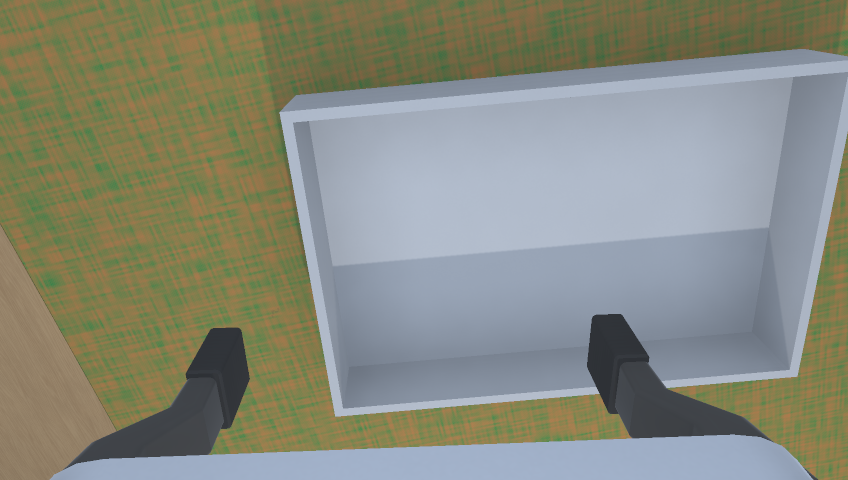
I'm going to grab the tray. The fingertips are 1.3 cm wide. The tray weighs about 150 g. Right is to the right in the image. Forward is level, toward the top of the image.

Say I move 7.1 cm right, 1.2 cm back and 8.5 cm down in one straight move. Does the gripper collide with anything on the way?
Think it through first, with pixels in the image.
Path of the gripper's tip: (418, 347) to (600, 245)
Height above the table: 12.2 cm to 3.7 cm
Nothing is in the way.
Answer: No

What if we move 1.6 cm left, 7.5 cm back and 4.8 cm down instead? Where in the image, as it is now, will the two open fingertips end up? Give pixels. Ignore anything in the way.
(258, 451) and (484, 442)

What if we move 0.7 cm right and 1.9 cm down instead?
(291, 311) and (594, 301)

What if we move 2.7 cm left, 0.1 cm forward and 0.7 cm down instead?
(143, 337) and (475, 325)

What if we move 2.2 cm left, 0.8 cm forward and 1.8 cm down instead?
(172, 288) and (487, 277)

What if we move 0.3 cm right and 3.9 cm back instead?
(275, 477) and (584, 465)

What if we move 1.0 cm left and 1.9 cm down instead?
(224, 313) and (530, 303)

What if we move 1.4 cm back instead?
(253, 401) and (582, 388)
